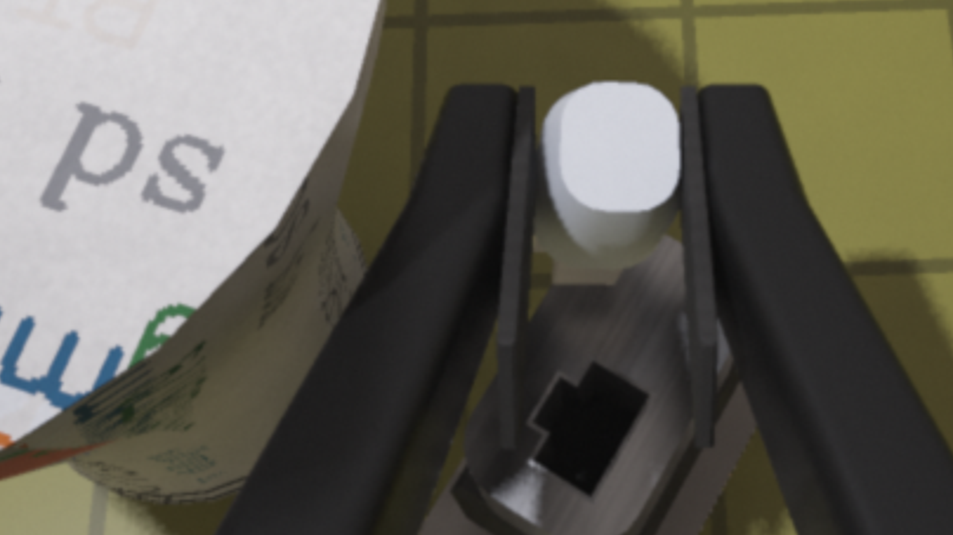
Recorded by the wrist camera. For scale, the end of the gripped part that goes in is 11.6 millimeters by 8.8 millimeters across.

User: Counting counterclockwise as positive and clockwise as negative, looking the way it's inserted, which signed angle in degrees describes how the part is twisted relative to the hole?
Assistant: 31°
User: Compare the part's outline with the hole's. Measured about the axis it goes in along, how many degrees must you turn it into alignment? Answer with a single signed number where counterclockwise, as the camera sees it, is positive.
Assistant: -31 degrees
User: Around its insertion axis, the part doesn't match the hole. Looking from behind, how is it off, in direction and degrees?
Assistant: Counter-clockwise by 31°
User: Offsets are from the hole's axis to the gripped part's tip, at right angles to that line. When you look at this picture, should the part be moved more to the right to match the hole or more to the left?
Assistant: right
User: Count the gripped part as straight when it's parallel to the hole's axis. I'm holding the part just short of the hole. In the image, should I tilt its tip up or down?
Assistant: Down
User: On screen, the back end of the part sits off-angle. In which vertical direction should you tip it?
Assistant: Up
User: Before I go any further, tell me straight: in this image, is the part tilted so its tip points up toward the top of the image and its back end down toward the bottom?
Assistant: Yes
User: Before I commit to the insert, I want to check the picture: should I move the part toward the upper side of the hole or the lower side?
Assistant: Move it toward the lower side in the picture.
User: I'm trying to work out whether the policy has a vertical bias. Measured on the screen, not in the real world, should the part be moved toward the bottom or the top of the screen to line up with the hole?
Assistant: Bottom
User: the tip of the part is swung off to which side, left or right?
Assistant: left
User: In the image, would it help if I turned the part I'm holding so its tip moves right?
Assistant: Yes
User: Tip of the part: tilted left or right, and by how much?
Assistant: Left by 7°
